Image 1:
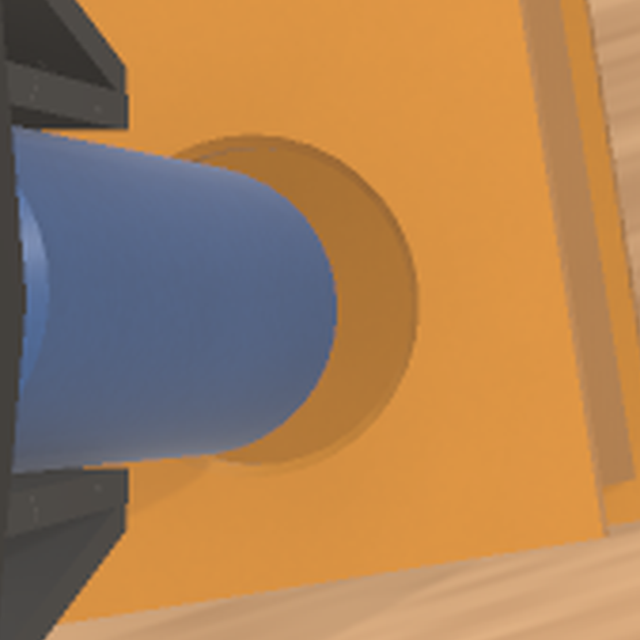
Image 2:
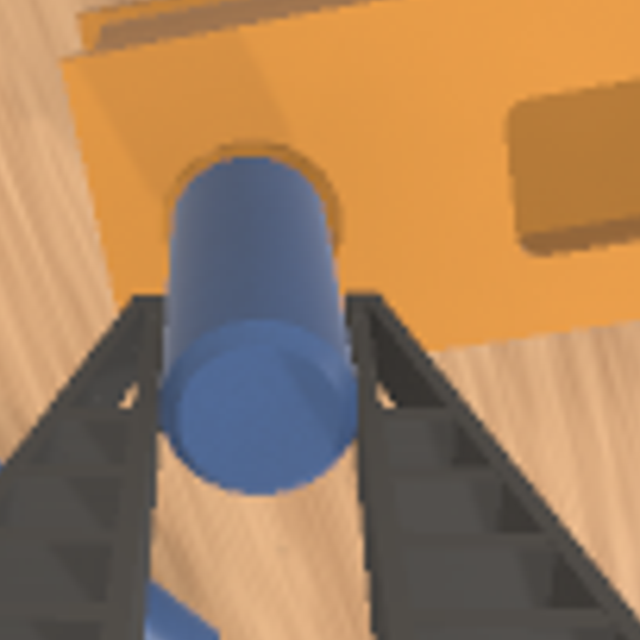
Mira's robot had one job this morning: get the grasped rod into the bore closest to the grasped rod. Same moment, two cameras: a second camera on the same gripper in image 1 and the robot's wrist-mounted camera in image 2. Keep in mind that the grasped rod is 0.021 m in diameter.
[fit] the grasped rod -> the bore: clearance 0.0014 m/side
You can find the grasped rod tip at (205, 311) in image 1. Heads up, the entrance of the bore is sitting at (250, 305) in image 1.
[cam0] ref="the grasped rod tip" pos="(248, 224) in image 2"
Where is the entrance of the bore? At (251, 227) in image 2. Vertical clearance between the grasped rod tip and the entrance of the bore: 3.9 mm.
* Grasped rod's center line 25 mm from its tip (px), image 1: (68, 304)
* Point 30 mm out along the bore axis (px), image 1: (93, 300)
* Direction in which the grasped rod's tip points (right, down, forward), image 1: [0.08, 0.02, 1.00]
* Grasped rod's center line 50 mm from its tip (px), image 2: (258, 395)
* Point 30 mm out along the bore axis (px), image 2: (254, 318)
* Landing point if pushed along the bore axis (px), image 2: (247, 213)
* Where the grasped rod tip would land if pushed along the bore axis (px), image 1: (223, 311)
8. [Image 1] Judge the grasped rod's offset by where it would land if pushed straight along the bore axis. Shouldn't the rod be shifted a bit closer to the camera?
Yes
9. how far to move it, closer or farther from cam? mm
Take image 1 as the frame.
closer, 2 mm
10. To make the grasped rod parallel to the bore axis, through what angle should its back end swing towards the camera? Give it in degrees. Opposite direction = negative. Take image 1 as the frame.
0.1
